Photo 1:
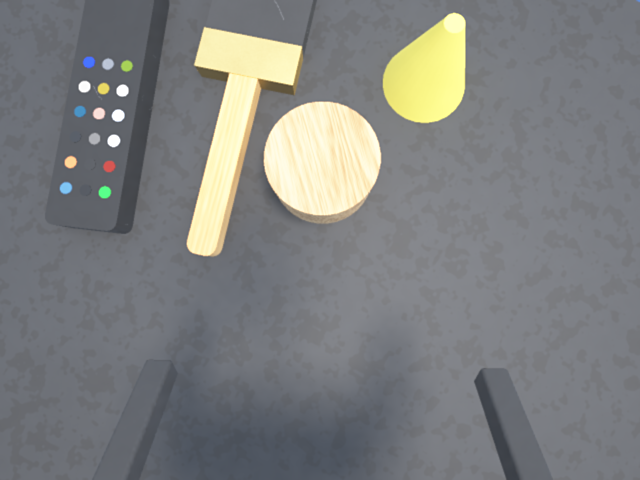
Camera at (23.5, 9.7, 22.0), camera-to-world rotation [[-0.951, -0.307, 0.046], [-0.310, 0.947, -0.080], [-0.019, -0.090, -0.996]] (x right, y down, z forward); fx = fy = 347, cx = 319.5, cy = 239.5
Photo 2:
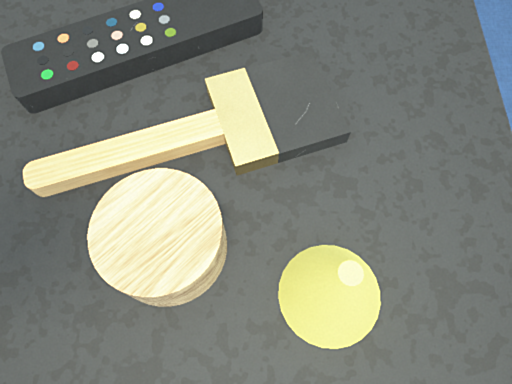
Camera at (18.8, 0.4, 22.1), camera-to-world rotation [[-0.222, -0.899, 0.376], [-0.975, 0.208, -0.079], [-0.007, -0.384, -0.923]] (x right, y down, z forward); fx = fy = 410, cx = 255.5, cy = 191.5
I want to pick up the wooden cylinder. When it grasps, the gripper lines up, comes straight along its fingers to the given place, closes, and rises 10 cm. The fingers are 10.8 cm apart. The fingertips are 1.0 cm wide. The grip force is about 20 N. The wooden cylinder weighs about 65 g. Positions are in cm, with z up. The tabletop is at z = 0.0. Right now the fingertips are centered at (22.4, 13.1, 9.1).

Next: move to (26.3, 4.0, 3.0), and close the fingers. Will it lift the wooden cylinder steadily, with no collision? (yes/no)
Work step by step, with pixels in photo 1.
Open fingertips: (214, 157) and (406, 160)
Their height above the table: 3.0 cm
Way in: clear.
The fingers overlap it by 1.0 cm from their tips.
Width at the pads: 6.3 cm
Once gripped, the pads press on it head-on.
Weight: about 65 g
Center of mass: (322, 166)
The pads can hold that.
Answer: yes

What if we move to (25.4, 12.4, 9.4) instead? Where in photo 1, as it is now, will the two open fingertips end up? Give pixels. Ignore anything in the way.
(103, 322) and (403, 329)

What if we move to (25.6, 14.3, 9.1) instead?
(84, 370) and (382, 377)
